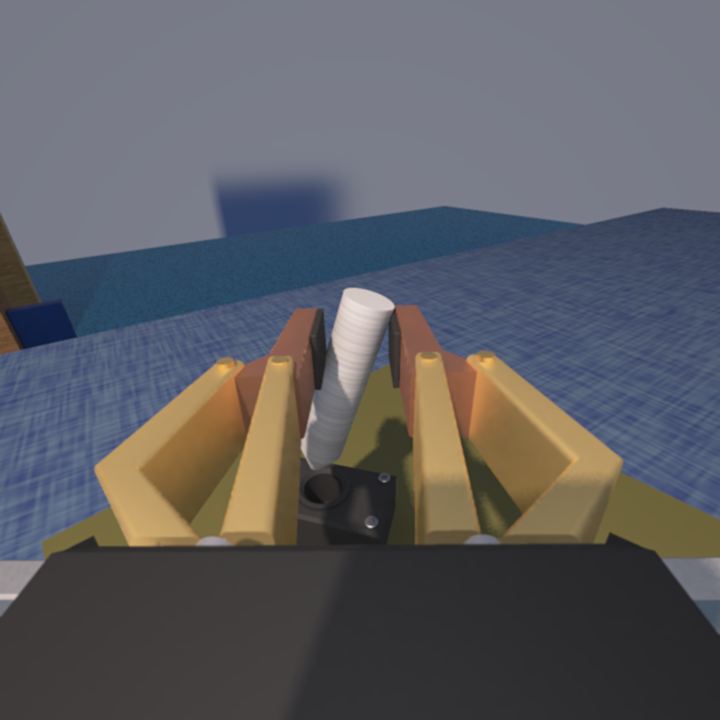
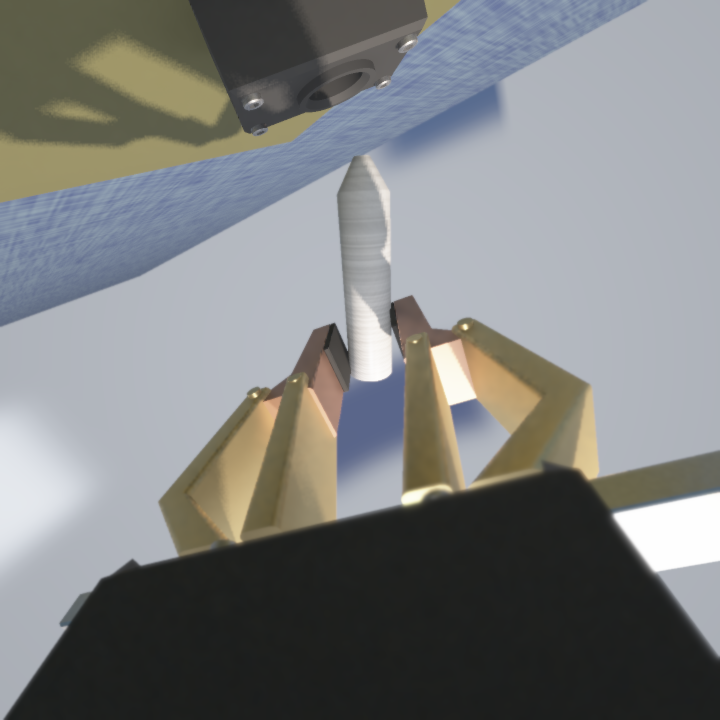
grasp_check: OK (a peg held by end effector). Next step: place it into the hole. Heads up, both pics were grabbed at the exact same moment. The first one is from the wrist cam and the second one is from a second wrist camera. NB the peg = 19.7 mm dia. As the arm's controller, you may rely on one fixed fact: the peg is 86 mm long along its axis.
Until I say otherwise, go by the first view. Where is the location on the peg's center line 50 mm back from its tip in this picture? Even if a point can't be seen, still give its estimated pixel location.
[343, 379]
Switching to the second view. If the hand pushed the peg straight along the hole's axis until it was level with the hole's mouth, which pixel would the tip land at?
[338, 83]
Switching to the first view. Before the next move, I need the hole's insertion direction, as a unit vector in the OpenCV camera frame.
[0.04, 0.87, 0.49]
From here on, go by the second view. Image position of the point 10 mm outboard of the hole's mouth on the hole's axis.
[347, 124]
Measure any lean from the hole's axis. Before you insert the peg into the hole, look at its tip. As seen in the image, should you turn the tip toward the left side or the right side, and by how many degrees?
The left side, 18 degrees
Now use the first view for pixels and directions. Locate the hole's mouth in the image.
[322, 485]
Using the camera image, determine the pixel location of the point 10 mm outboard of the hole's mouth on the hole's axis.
[321, 471]
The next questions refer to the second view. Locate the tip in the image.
[361, 156]
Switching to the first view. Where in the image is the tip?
[315, 465]
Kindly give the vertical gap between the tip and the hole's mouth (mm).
22.0 mm
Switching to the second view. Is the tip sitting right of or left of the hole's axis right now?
right
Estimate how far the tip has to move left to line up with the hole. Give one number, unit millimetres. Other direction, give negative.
1.1
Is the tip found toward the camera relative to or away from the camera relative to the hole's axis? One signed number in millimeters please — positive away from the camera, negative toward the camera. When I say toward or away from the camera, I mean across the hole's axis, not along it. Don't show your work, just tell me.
-8.1
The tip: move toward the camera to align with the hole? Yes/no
no
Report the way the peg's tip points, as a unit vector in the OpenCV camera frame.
[-0.05, -0.90, -0.44]
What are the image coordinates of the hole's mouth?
[337, 92]
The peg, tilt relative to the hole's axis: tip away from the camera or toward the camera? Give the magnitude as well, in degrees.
toward, 1°
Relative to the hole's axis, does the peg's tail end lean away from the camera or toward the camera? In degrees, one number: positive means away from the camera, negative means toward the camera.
1
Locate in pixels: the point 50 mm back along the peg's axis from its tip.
[367, 294]
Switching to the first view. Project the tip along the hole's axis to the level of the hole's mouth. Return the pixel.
[319, 497]
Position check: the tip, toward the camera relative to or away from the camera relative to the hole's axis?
toward
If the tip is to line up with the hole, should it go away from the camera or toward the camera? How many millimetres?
away, 7.8 mm
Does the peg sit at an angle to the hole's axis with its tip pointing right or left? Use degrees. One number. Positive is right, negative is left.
-18
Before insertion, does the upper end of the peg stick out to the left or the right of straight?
right
